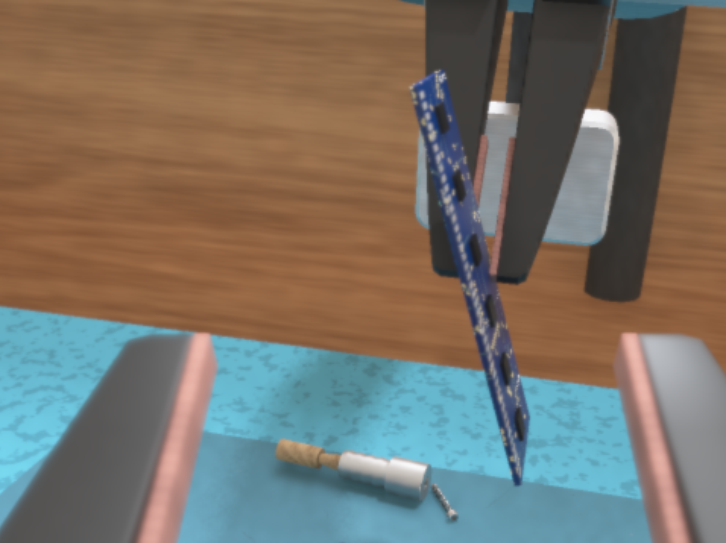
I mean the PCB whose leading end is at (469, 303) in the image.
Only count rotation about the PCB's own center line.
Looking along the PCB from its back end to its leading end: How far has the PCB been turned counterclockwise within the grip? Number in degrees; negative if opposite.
-18.6
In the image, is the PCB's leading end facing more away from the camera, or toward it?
Toward
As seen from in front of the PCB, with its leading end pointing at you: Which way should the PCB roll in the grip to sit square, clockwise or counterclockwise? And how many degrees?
Clockwise, 18.6°
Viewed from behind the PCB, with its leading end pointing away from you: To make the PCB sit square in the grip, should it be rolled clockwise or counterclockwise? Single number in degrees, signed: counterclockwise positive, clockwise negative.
18.6
